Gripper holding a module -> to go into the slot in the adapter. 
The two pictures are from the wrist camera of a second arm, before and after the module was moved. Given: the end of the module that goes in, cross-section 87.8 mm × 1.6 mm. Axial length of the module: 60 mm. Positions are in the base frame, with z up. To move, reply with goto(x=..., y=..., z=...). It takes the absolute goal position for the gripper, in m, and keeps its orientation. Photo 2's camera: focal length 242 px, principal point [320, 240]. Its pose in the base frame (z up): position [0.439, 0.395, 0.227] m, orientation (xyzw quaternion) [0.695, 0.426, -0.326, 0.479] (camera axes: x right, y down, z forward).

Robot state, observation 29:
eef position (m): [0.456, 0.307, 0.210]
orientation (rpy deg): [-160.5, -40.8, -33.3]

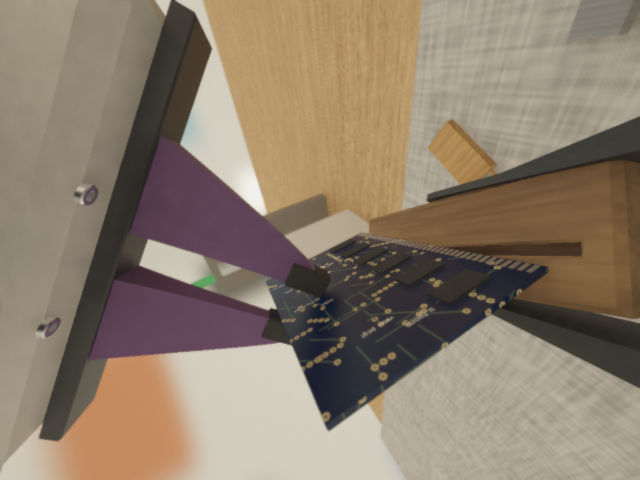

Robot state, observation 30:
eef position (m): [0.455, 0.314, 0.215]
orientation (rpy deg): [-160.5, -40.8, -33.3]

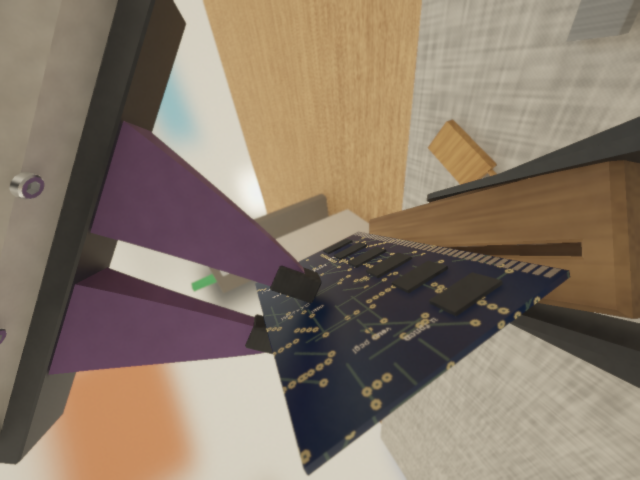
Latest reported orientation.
[-160.5, -40.8, -33.3]
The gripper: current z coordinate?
0.215 m
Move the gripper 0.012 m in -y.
goto(x=0.455, y=0.302, z=0.215)
